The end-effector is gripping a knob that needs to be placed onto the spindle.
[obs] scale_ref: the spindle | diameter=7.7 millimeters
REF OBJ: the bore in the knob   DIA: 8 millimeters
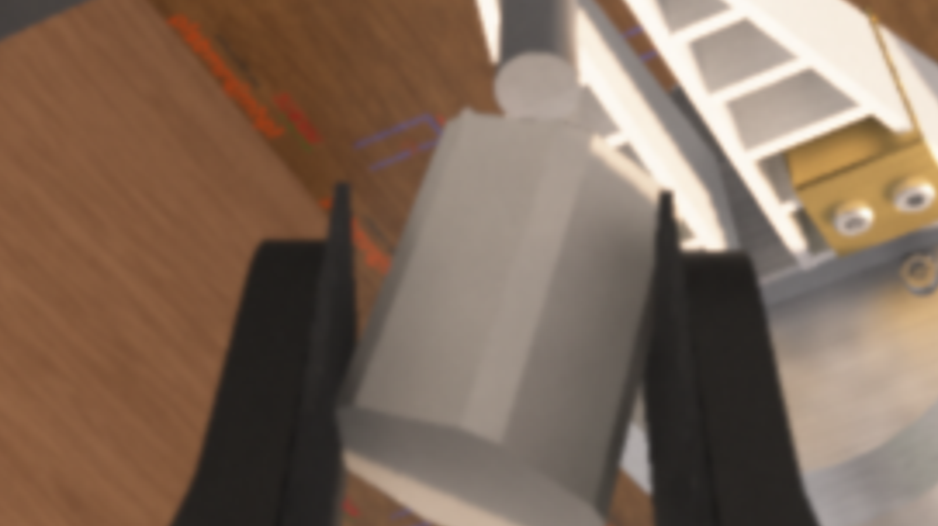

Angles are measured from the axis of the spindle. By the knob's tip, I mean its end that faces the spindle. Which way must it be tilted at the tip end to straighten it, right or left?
left

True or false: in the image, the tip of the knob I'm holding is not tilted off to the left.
True

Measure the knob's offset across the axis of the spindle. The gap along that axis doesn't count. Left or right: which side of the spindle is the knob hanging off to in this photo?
right

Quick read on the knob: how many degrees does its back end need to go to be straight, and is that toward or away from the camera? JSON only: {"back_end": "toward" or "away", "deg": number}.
{"back_end": "toward", "deg": 20}

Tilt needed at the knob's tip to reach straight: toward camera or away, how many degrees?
Away, 20°

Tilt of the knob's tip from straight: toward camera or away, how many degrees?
Toward, 20°
